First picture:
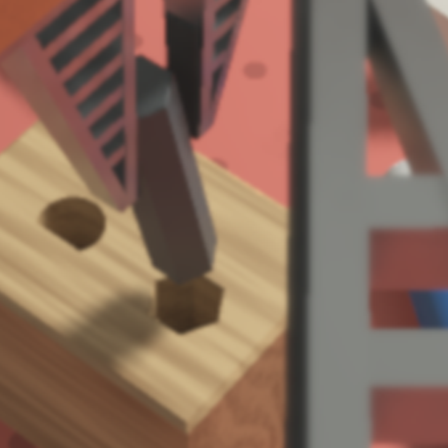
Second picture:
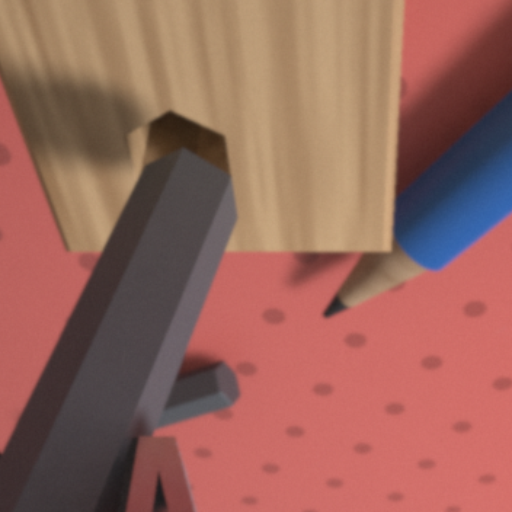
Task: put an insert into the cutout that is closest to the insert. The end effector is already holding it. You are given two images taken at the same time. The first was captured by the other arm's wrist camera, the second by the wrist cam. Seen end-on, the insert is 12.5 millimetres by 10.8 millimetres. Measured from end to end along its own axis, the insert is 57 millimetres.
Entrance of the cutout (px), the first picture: x=186, y=301
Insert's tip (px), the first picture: x=185, y=254
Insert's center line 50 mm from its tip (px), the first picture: x=141, y=110
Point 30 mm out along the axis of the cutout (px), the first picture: x=183, y=199
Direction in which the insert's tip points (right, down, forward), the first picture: [0.07, 0.55, 0.83]
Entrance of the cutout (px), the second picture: x=179, y=160
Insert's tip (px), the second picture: x=193, y=189
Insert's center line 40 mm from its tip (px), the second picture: x=75, y=457
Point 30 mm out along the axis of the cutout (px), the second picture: x=151, y=334
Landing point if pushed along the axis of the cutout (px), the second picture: x=199, y=143
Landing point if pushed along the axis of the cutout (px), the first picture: x=185, y=282
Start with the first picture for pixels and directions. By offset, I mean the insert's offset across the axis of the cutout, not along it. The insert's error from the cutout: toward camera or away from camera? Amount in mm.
Away from camera, 4.0 mm.
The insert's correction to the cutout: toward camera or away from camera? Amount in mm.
Toward camera, 4.0 mm.
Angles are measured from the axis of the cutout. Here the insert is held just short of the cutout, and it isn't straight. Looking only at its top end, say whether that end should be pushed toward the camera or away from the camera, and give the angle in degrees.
Away from the camera, 9°
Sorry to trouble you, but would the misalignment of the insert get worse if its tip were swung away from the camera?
Yes
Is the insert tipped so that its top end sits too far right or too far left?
left
